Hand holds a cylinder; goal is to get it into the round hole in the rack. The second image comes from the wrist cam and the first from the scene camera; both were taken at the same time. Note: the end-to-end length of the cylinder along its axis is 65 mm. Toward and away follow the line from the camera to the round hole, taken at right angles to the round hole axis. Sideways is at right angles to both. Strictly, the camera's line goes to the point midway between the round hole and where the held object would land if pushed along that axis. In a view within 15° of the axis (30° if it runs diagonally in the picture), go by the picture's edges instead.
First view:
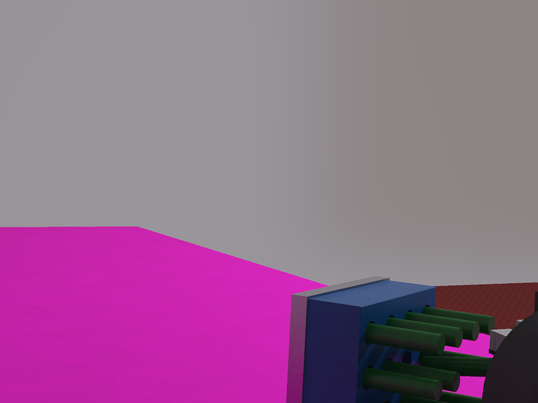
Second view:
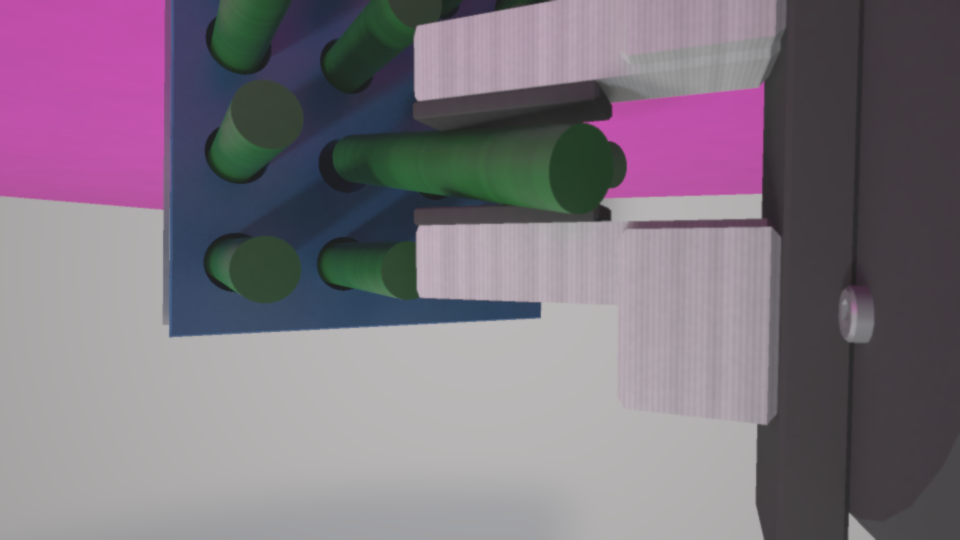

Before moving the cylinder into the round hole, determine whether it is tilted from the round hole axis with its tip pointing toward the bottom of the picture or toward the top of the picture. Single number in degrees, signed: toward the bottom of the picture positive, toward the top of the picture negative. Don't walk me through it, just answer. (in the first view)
+7
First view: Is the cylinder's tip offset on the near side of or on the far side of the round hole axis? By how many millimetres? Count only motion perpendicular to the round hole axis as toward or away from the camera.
far side, 0.9 mm
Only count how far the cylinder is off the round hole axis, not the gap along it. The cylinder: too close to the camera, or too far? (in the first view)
Too far
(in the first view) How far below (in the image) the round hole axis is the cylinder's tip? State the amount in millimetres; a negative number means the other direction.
-0.2
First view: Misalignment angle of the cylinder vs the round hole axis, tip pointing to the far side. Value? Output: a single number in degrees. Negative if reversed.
+6
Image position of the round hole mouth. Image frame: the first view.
(406, 362)
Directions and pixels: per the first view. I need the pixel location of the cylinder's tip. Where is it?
(424, 365)
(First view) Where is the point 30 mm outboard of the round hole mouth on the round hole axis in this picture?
(460, 372)
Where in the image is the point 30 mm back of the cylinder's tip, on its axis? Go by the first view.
(477, 367)
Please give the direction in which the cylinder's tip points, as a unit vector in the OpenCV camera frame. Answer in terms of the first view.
[-0.80, 0.06, 0.60]
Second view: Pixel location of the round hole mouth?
(345, 165)
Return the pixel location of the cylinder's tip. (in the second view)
(355, 158)
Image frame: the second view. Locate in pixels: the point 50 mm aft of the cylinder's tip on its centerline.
(500, 165)
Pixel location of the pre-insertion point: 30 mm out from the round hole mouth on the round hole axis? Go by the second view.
(395, 143)
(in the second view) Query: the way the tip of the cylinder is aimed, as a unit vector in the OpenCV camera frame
[-0.57, -0.19, 0.80]
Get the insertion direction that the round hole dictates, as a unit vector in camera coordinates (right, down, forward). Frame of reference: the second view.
[-0.51, -0.04, 0.86]
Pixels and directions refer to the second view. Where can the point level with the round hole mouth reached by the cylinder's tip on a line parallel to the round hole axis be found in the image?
(342, 165)
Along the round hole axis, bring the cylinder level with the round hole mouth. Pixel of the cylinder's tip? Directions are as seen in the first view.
(407, 362)
